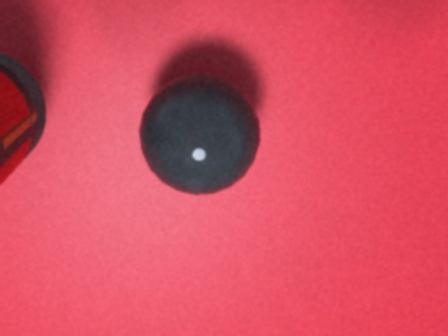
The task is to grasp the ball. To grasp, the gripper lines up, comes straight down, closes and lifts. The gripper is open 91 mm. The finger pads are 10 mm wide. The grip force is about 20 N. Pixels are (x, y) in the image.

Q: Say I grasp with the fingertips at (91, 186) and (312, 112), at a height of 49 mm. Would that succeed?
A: No.
